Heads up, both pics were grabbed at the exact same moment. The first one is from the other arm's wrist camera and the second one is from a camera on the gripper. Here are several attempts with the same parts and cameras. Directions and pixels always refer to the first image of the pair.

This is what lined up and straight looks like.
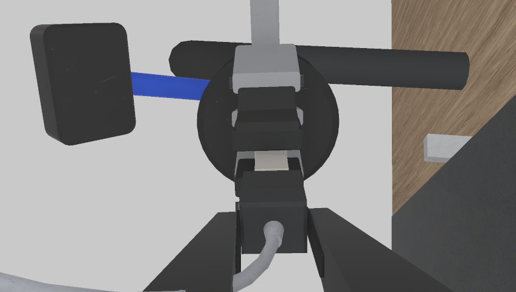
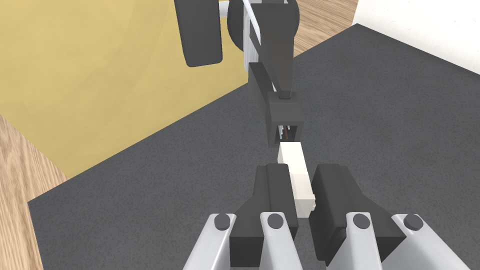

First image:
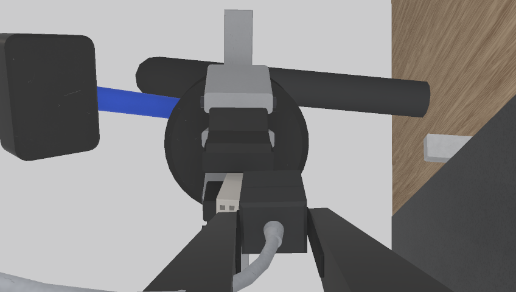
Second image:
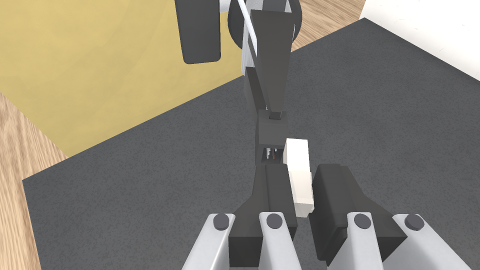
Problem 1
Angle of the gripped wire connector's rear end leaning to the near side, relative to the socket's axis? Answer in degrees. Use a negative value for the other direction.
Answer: 3
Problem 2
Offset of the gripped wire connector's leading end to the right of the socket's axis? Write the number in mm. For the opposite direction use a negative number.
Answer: -11.7
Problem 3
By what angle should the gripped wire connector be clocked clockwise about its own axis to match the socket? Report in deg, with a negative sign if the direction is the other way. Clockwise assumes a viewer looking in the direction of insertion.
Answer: 3
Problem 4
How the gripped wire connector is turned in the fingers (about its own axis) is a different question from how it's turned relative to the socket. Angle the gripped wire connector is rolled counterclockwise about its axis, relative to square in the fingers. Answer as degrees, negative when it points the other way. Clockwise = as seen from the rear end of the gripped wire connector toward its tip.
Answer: 0
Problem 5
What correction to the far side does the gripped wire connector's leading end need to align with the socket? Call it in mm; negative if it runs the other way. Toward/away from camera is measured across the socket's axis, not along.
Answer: -9.1
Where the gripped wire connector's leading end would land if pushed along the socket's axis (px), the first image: [232, 217]
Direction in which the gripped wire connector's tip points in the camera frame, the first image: [-0.10, 0.32, -0.94]
